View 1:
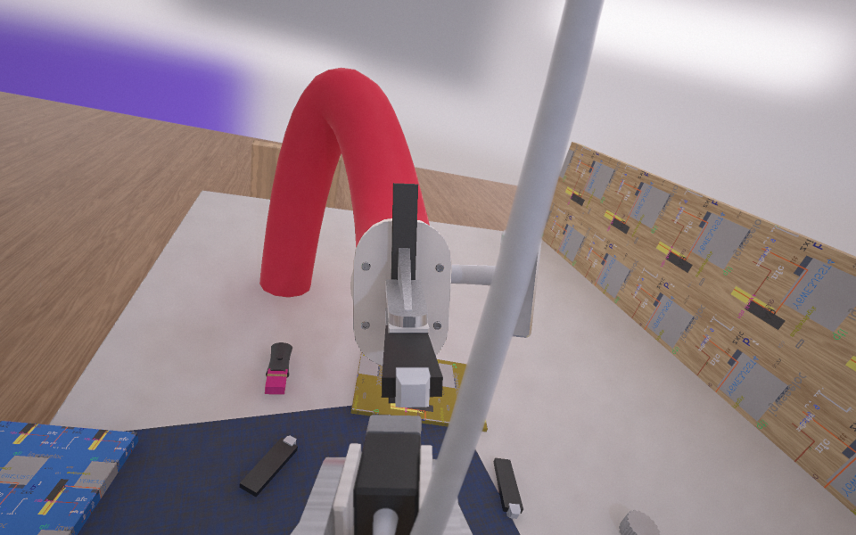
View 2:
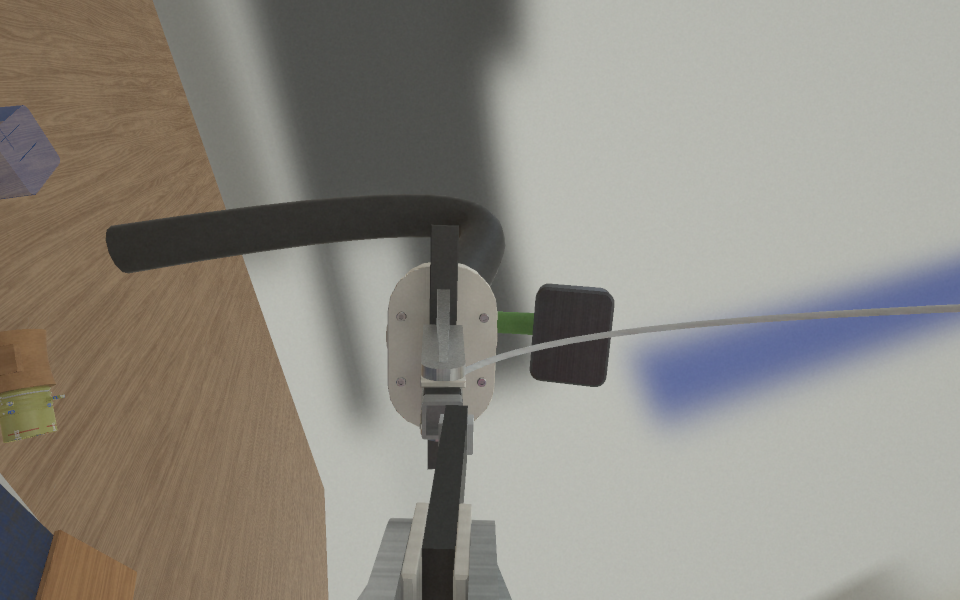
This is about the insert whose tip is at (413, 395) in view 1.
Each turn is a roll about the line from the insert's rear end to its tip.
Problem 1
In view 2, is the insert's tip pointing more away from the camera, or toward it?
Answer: Away
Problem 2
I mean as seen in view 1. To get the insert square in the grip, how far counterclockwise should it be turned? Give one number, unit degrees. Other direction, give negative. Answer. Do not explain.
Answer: 0
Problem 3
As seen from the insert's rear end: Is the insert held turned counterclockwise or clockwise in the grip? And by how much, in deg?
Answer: 0 deg
